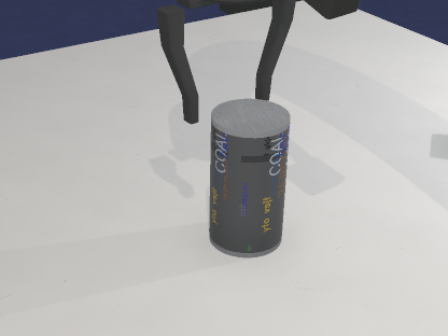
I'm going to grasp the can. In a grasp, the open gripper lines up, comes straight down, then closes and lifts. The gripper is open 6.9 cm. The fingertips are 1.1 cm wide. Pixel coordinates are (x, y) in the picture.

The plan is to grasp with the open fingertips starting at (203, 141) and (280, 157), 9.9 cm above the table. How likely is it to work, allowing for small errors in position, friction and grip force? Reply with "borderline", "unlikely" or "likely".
borderline
